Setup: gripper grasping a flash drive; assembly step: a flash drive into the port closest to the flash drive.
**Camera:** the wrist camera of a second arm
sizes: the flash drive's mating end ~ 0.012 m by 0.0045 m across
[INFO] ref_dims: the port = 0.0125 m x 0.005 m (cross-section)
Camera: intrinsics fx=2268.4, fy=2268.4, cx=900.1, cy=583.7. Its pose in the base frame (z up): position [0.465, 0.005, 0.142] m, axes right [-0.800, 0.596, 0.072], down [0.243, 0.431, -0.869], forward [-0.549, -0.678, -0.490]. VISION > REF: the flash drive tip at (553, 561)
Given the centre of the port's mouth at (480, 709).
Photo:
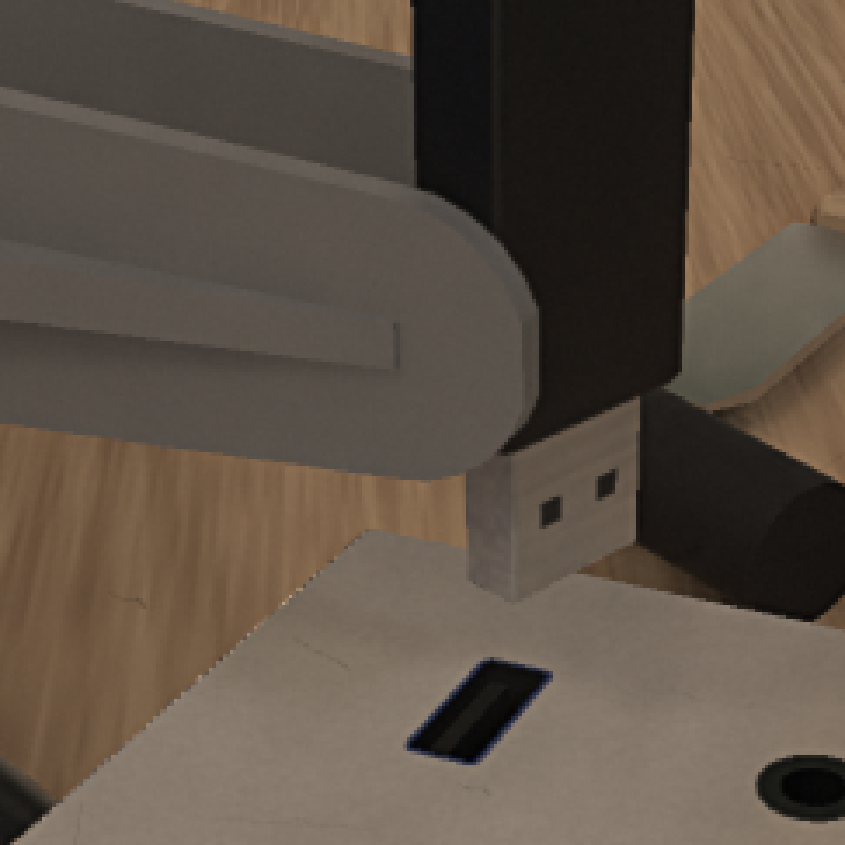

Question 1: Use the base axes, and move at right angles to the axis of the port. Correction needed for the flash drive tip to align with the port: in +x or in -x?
+x
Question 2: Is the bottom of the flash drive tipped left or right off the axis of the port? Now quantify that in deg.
Left, 1 degree
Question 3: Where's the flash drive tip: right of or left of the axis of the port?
Right
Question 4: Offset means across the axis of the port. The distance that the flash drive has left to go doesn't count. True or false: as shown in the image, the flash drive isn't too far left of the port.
True
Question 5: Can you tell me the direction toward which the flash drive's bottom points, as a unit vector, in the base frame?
[0.01, -0.01, -1.00]
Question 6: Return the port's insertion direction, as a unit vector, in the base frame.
[0.00, 0.00, -1.00]
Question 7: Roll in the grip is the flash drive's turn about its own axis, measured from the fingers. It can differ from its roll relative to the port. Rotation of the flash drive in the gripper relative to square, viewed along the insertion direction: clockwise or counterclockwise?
Clockwise
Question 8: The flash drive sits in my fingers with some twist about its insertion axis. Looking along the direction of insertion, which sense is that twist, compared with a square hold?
Clockwise
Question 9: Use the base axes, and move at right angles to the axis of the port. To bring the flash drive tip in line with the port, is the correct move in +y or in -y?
-y
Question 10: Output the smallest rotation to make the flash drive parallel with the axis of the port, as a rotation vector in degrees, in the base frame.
[0, 0, 0]
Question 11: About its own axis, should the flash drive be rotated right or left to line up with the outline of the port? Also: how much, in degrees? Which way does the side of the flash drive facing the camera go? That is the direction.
Right, 19 degrees
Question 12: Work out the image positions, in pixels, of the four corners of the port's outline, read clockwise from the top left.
(487, 659), (550, 674), (473, 763), (407, 747)
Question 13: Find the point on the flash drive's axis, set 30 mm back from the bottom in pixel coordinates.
(557, 132)
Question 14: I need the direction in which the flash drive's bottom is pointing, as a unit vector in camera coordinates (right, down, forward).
[-0.08, 0.87, 0.49]
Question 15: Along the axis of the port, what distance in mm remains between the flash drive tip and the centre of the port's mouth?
13 mm
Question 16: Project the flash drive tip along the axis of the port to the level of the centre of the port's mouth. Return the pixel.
(553, 725)
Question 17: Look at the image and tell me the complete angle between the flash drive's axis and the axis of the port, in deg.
1 degree
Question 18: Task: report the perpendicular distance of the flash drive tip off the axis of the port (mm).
6 mm
